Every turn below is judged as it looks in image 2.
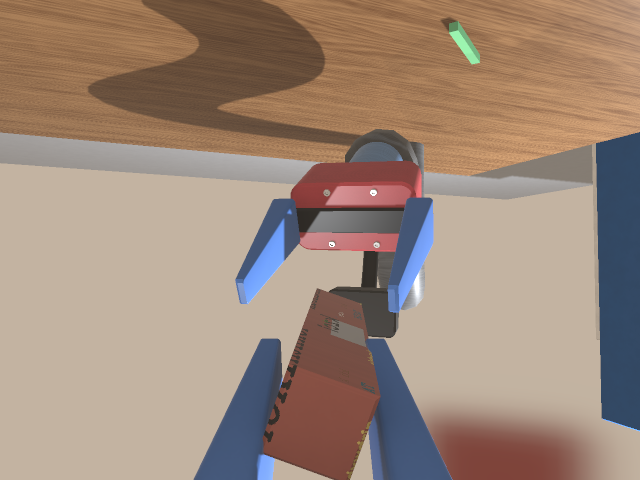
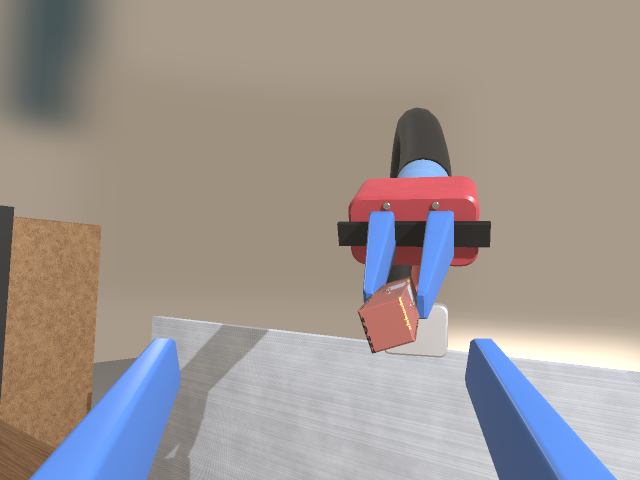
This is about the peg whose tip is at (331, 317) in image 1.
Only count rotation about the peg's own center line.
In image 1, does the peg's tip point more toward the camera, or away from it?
away
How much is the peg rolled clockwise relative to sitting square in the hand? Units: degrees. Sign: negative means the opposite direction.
-19.3
